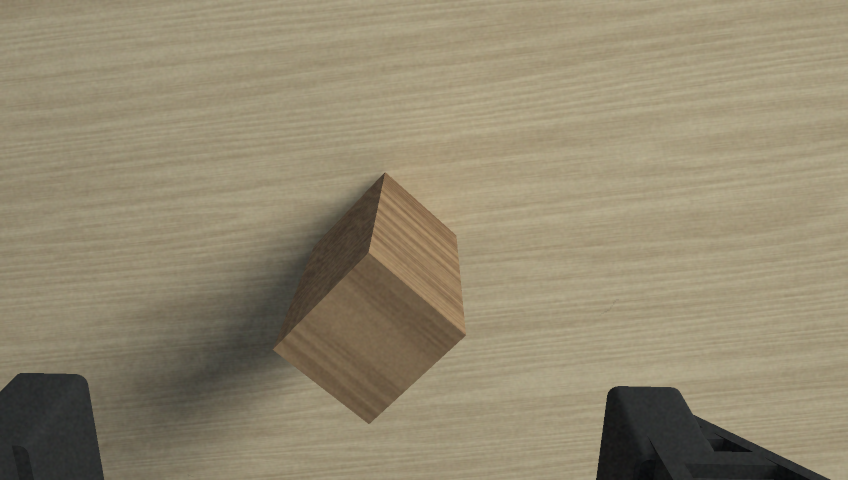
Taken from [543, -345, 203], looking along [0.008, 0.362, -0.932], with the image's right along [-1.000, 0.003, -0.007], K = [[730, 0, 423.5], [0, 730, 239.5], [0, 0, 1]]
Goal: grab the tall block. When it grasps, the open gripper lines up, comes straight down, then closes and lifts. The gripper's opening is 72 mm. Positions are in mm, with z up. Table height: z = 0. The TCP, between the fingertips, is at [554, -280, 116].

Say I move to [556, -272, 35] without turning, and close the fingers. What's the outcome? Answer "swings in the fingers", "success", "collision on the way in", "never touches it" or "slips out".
success

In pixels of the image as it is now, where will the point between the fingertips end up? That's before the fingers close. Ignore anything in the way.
[378, 266]

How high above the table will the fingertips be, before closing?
35 mm
